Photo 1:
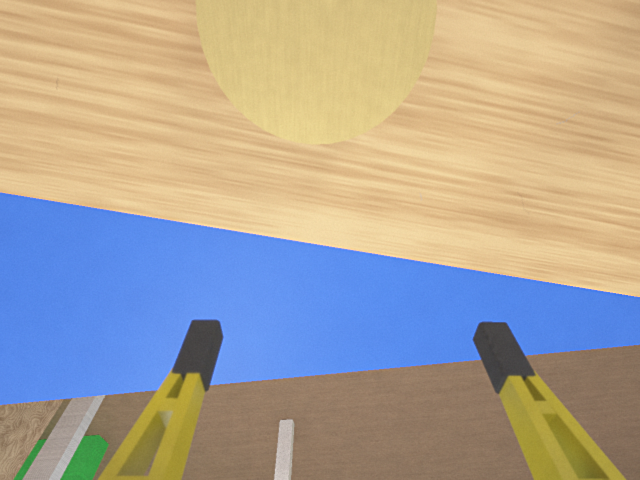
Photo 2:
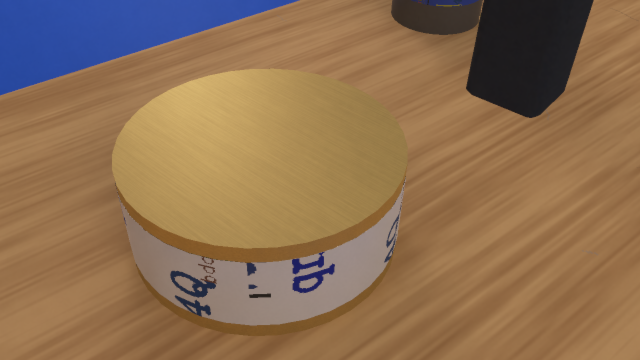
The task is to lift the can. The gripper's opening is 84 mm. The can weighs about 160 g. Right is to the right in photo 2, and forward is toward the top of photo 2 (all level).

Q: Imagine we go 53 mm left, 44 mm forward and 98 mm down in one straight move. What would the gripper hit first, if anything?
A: The can
